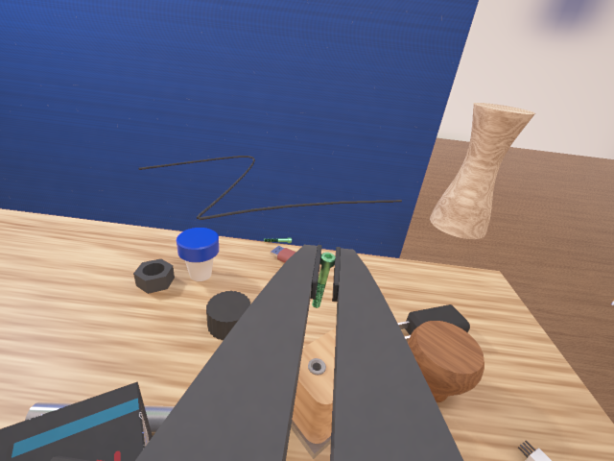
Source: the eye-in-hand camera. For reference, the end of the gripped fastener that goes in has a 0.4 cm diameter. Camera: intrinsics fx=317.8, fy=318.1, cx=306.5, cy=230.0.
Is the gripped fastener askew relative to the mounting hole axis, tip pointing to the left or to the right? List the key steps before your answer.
Tip at (315, 305)
20 mm back along its center line: (324, 271)
If it were straight, that would be at (321, 270)
The difference has a component of 3.4 px to the right
At about 2.39 px/mm, that's 3.4 / 2.39 = 1.4 mm
Its top leans asin(1.4 / 20) = 4° that way, so its tip points to the left
Final answer: Left
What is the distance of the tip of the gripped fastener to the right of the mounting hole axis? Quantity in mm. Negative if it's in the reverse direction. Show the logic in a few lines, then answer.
Tip at (315, 305), mounting hole at (317, 365)
Gap along the axis ≈ 41.2 mm
Pushed straight in, it lands at (306, 363)
Its miss has a component of 10.8 px to the left
Scale that way ≈ 1.94 px/mm
Offset = 10.8 / 1.94 = 5.6 mm
Final answer: -5.6
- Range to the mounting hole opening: 17.9 cm
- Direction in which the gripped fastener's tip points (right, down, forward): [-0.17, 0.82, 0.54]
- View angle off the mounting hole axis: 37°
